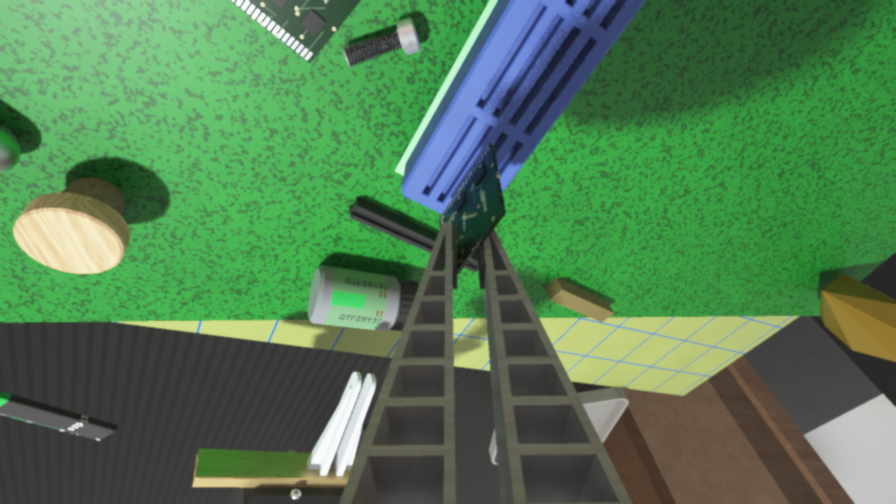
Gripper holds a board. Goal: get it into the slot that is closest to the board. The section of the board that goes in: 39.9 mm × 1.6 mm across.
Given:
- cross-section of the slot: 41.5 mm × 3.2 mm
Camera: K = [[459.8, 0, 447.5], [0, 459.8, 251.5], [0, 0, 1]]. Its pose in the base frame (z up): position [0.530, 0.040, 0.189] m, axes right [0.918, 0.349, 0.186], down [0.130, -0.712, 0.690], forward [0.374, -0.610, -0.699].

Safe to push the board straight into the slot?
Yes. It's lined up and straight, so guide it straight in.
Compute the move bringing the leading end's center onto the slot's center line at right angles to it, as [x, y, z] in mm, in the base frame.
[-0.4, 0.3, -0.1]
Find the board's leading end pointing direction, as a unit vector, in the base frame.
[0.21, -0.03, -0.98]
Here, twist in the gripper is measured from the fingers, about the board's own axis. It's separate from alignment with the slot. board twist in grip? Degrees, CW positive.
+30°
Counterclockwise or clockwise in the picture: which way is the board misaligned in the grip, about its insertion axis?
clockwise
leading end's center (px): (465, 182)
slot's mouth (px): (463, 165)
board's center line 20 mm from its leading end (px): (466, 210)
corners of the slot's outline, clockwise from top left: (486, 123), (493, 127), (443, 203), (436, 200)
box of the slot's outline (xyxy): [436, 123, 493, 203]
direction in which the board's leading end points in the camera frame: [0.00, -0.63, 0.78]
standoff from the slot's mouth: 13 mm
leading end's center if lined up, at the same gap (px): (464, 181)
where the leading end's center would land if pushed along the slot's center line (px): (464, 166)
